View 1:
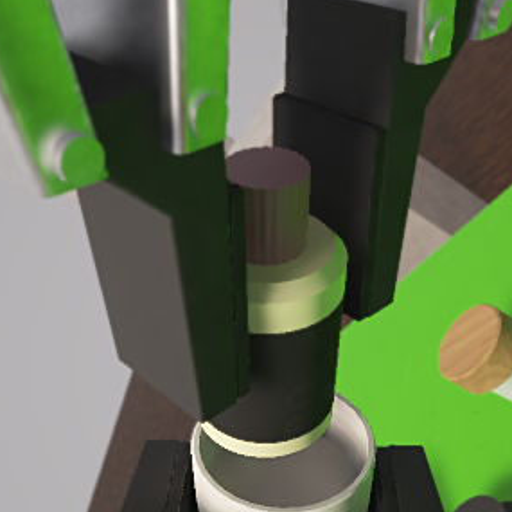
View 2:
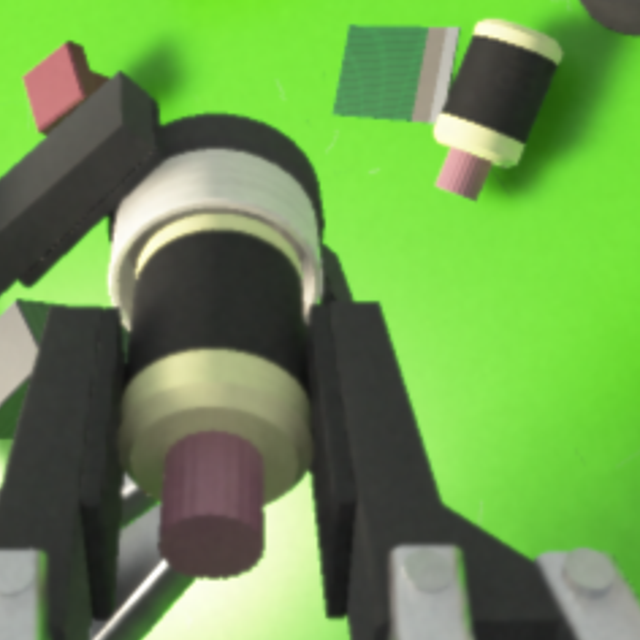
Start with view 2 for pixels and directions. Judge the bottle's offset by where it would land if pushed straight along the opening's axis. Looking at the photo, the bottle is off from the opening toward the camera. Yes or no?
Yes

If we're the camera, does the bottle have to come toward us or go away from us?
away from us

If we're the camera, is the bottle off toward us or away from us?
toward us

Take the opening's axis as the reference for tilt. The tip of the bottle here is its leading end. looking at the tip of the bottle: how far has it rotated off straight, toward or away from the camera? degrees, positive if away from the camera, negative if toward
-2°

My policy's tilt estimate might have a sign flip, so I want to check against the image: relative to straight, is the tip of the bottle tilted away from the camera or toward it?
The tip is tilted toward the camera.

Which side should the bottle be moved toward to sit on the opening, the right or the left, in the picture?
left
